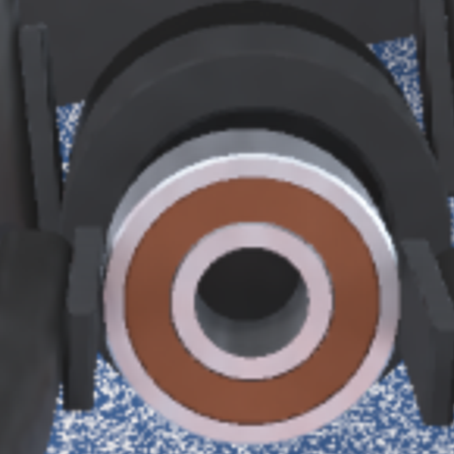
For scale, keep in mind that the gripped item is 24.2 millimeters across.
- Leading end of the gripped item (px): [246, 269]
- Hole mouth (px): [254, 243]
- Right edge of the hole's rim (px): [389, 225]
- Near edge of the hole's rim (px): [237, 113]
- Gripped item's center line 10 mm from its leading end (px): [251, 301]
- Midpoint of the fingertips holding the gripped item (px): [249, 279]
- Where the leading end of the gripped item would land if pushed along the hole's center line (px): [240, 227]
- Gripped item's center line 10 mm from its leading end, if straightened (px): [251, 308]
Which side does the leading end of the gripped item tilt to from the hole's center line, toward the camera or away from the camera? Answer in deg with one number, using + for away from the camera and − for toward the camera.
3.3
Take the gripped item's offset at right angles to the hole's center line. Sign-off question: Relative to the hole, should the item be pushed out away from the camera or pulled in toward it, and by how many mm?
Out away from the camera, 1.6 mm
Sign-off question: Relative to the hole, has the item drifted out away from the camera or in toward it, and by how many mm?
In toward the camera, 1.6 mm
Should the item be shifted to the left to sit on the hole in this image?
No
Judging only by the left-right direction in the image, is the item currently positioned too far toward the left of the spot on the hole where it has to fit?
Yes
